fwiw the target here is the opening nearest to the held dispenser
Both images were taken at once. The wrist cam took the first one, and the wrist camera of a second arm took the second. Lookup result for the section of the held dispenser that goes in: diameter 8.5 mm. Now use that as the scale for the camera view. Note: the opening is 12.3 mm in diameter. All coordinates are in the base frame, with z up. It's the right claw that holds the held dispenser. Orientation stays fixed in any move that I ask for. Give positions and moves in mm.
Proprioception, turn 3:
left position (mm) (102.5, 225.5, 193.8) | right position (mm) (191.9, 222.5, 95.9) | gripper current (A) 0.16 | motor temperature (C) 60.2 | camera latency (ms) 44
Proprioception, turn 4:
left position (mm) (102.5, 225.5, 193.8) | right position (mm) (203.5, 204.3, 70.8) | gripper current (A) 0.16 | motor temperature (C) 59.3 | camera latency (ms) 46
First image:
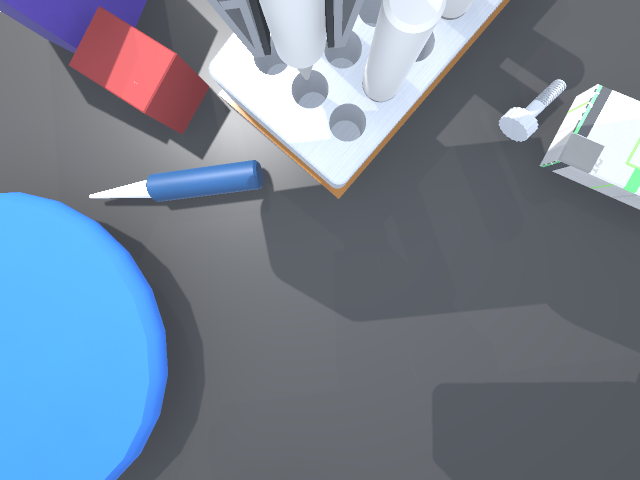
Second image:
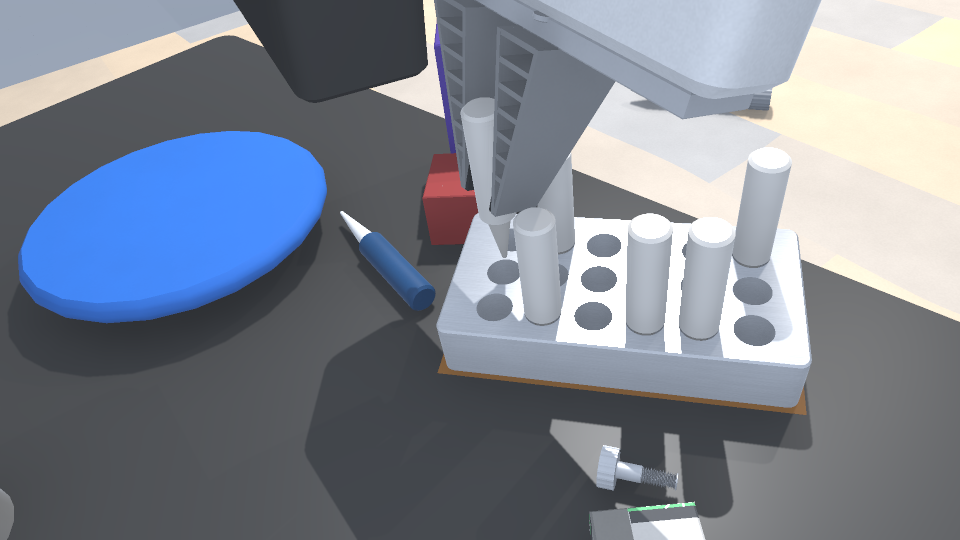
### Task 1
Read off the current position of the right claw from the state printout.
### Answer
(203.5, 204.3, 70.8)

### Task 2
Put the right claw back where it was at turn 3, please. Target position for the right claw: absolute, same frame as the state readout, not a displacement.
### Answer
(191.9, 222.5, 95.9)
